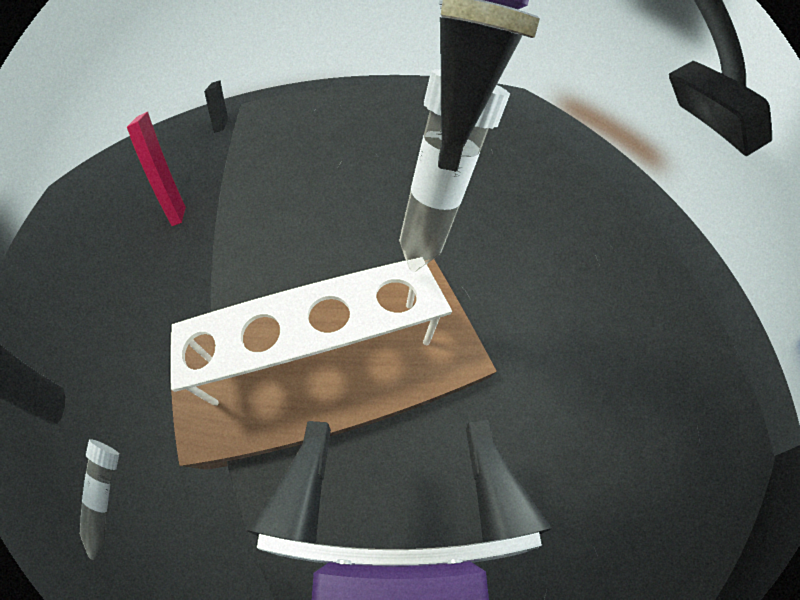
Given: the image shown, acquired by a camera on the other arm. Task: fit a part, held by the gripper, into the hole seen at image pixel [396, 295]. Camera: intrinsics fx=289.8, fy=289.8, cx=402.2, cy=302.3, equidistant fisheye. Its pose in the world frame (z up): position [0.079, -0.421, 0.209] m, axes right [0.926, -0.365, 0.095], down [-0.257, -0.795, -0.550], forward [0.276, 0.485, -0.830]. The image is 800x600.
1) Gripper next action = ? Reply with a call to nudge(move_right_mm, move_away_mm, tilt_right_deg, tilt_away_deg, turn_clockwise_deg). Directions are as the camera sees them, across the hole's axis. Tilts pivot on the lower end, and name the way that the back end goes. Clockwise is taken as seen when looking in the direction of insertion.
nudge(-7.4, -16.3, -4, -1, 0)
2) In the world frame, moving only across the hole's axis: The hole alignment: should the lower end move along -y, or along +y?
-y
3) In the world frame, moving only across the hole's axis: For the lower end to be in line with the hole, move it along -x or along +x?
-x
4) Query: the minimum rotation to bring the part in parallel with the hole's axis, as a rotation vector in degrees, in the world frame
[-1, -4, 0]
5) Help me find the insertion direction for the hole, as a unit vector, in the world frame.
[0.00, 0.00, -1.00]
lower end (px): (413, 268)
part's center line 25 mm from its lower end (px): (422, 239)
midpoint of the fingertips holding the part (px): (447, 143)
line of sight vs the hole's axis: 35 degrees
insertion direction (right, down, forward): [-0.09, 0.55, 0.83]
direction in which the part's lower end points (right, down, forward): [-0.17, 0.55, 0.82]
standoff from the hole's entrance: 8 mm
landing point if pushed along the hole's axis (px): (411, 276)
